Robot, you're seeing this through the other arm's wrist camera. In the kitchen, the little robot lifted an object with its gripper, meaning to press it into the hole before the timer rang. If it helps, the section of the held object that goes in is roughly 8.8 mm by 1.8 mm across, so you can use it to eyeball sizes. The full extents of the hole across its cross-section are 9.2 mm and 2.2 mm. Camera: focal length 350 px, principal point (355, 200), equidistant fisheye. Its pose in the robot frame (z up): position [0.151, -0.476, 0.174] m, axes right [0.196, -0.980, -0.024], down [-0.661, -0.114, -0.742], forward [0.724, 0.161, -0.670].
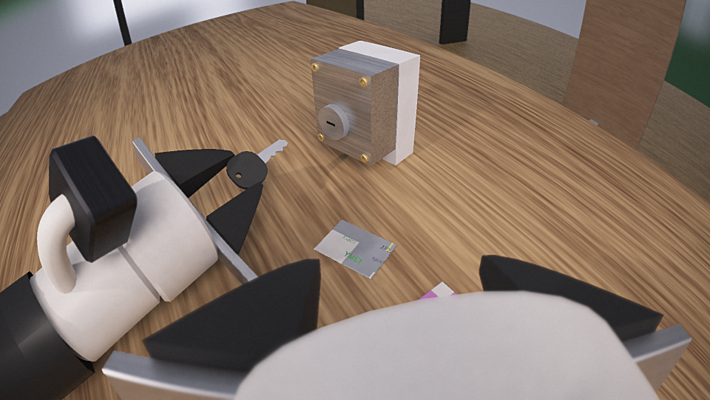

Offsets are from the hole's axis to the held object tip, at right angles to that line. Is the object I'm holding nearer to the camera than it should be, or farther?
It's farther than it should be.
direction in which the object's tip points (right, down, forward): [0.59, -0.57, 0.57]

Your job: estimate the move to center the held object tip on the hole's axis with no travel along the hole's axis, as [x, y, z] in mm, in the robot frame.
[-3.0, -5.0, -0.1]

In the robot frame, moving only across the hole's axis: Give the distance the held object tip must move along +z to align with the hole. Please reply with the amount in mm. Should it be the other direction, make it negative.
0
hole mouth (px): (330, 123)

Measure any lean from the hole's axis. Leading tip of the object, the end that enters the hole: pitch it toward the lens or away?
Toward the lens

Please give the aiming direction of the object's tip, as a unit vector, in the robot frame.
[0.91, -0.42, 0.02]
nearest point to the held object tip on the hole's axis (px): (291, 145)
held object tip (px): (286, 142)
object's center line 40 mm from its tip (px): (243, 172)

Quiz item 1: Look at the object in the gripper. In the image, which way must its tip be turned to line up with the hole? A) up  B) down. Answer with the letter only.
B

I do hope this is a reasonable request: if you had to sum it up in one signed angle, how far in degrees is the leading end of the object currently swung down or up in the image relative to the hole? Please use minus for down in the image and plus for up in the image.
+5°
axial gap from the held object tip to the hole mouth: 38 mm

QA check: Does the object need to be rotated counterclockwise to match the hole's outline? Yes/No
Yes

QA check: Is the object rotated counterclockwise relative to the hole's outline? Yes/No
No
